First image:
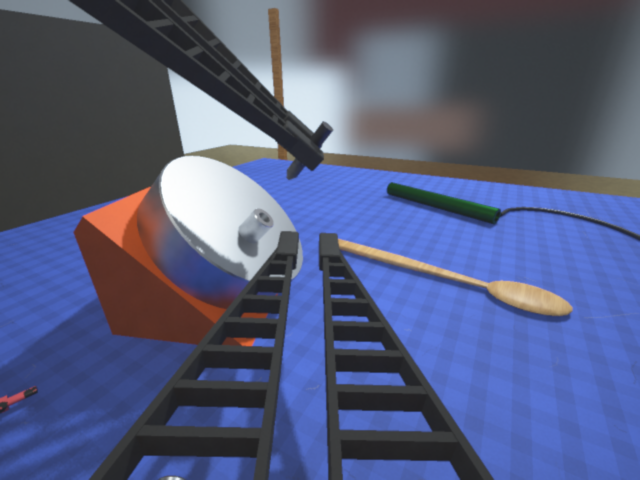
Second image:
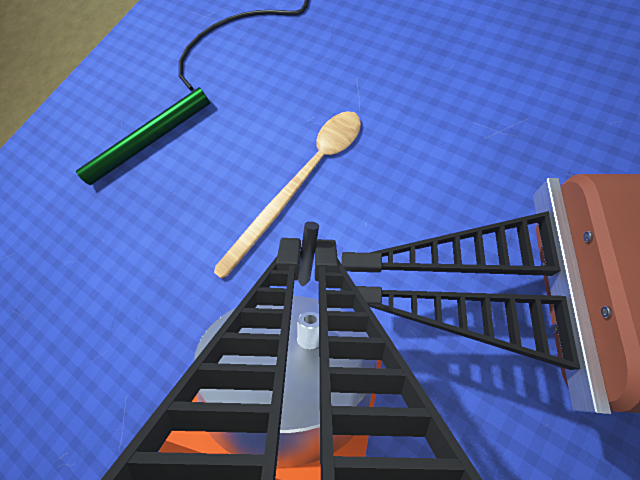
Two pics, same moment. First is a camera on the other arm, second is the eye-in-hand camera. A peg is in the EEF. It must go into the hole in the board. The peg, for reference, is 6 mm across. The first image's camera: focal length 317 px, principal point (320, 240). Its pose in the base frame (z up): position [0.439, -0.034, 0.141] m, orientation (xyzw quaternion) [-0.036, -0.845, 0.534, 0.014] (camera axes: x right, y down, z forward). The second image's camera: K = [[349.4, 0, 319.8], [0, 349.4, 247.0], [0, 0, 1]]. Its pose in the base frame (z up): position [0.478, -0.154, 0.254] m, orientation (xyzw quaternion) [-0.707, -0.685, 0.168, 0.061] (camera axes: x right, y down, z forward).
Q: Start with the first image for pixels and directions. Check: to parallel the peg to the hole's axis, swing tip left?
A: Yes
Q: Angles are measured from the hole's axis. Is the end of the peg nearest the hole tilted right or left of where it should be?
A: right
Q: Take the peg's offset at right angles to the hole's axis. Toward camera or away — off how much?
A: 3.2 mm away from the camera.
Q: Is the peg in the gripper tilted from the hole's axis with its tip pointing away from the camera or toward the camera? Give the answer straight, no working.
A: Away
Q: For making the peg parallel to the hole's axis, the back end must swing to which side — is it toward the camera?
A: No
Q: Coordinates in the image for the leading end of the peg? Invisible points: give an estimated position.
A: (288, 178)
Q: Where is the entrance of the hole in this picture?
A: (264, 217)
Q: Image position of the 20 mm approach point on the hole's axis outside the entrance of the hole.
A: (289, 191)
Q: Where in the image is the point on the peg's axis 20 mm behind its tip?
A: (311, 147)
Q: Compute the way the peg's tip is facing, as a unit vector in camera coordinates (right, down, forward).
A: [-0.59, 0.60, 0.54]
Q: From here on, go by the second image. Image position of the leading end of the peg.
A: (302, 284)
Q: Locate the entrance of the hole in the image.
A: (310, 319)
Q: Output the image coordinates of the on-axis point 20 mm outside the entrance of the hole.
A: (312, 285)
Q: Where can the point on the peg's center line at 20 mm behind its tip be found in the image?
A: (308, 249)
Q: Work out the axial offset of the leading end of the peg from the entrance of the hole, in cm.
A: 2.27
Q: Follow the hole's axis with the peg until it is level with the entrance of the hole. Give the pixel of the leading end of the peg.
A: (301, 323)
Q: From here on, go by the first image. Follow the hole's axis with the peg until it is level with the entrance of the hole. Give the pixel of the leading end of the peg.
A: (259, 208)
